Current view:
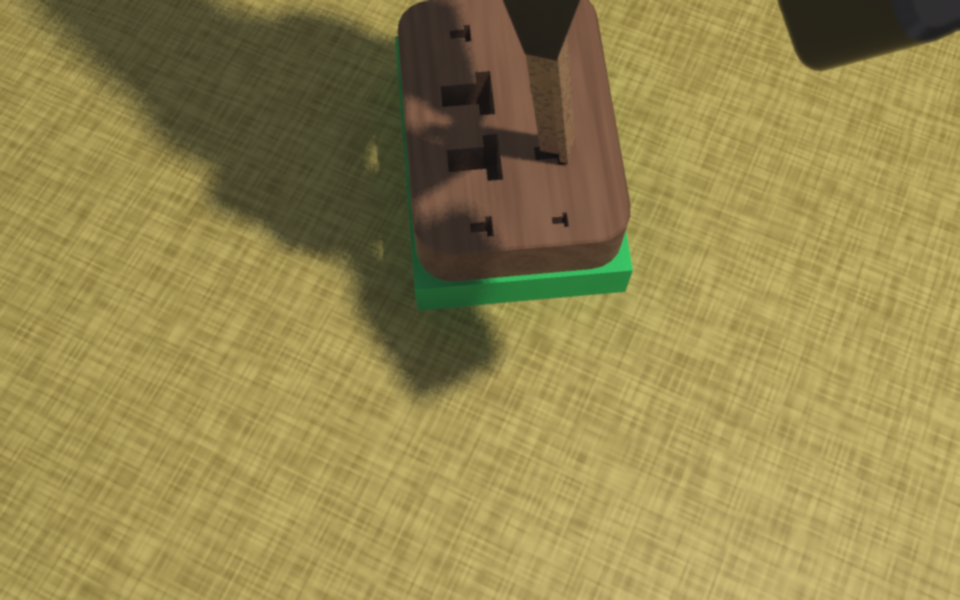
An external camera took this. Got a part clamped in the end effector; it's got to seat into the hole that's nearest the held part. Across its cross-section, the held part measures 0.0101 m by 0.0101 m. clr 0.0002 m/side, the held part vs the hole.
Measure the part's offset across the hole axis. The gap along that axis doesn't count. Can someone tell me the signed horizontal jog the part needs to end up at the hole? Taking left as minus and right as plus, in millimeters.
-2 mm
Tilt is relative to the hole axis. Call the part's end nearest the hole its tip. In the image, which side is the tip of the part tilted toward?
Right
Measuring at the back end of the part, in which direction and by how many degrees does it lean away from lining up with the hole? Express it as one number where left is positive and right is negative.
+7°
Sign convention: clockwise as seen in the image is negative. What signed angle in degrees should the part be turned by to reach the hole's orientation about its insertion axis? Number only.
20
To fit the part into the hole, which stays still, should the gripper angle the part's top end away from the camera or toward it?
Angle the top end 6 degrees away from the camera.
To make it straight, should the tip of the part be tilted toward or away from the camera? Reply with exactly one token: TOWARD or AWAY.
TOWARD
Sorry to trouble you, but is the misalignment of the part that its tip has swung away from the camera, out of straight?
Yes
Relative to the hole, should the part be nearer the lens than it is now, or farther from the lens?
Nearer
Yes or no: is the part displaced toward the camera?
No
